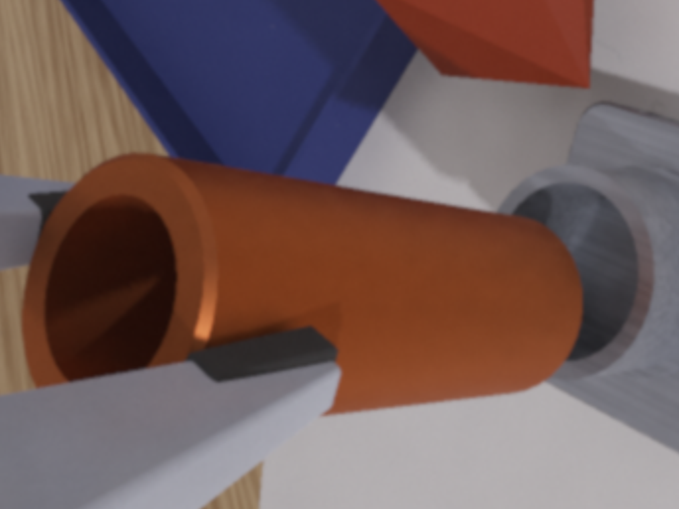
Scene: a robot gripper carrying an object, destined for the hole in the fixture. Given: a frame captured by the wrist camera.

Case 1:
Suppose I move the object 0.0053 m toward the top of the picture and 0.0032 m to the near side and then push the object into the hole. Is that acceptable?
No. Tilt the object's tail end 2.7° toward the bottom of the picture and 5.6° to the far side, pivoting on its tip. Then make that move, and push it straight in.
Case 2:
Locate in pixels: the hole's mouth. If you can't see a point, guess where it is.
[562, 270]
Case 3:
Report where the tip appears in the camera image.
[506, 303]
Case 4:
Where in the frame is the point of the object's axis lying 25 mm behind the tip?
[415, 300]
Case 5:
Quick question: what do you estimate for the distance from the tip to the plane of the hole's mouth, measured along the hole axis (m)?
0.0126
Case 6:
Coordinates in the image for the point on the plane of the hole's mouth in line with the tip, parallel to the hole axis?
[549, 300]
